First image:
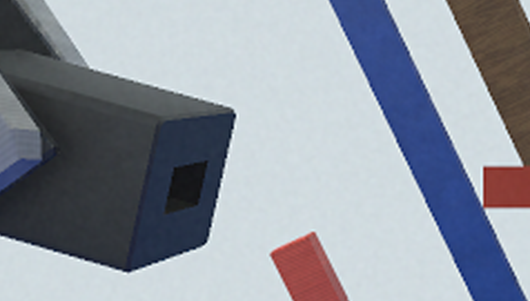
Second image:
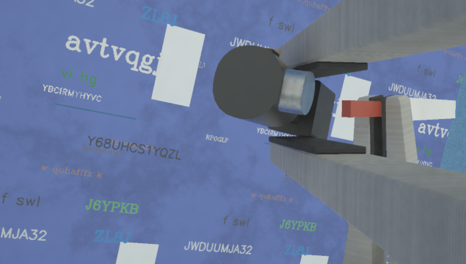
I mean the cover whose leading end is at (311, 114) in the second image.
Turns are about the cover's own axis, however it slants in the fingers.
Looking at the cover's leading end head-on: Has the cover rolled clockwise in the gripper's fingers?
no

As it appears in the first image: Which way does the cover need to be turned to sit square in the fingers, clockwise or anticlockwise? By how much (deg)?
clockwise, 8°

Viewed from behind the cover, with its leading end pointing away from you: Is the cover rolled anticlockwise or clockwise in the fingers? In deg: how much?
clockwise, 8°
